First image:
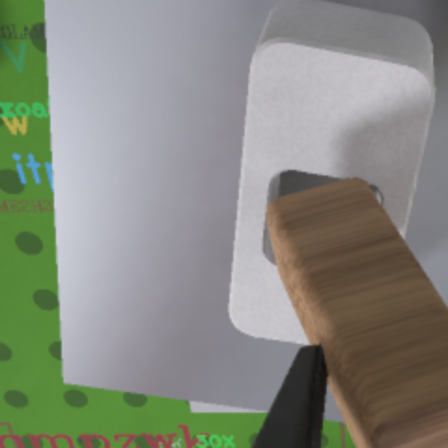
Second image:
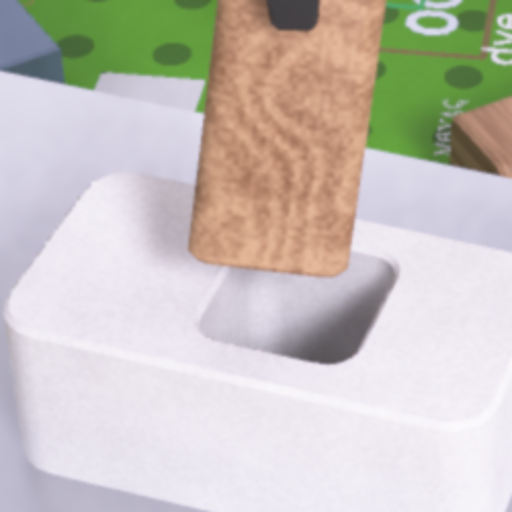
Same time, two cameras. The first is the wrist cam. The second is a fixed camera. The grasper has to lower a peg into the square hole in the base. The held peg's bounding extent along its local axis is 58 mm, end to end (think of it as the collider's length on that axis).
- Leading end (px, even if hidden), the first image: [322, 229]
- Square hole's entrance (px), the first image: [322, 225]
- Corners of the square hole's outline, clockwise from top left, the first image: [274, 168], [383, 187], [365, 278], [263, 261]
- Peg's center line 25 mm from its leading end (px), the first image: [366, 312]
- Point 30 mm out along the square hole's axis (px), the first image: [309, 315]
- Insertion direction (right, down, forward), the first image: [-0.01, -0.61, 0.79]
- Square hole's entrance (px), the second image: [298, 293]
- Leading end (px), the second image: [272, 243]
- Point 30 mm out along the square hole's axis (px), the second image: [292, 104]
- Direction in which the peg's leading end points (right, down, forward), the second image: [-0.17, 0.95, 0.25]
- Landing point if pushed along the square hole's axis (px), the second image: [274, 287]
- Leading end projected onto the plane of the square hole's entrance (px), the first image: [324, 210]

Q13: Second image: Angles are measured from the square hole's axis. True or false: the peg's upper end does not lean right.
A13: false

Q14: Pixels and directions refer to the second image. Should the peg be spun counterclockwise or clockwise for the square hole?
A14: Clockwise

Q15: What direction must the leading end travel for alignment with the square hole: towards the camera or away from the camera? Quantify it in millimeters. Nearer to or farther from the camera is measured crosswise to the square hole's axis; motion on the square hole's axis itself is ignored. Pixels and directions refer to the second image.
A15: 1.4 mm towards

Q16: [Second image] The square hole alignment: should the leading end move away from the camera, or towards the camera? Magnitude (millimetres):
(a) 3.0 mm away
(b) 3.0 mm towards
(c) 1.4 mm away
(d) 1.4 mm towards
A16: d

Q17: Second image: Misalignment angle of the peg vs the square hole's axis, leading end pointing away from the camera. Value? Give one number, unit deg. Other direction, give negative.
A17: -19

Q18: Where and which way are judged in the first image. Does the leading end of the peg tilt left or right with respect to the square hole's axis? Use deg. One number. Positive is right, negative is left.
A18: -21

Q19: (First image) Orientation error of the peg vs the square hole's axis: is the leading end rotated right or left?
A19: Left
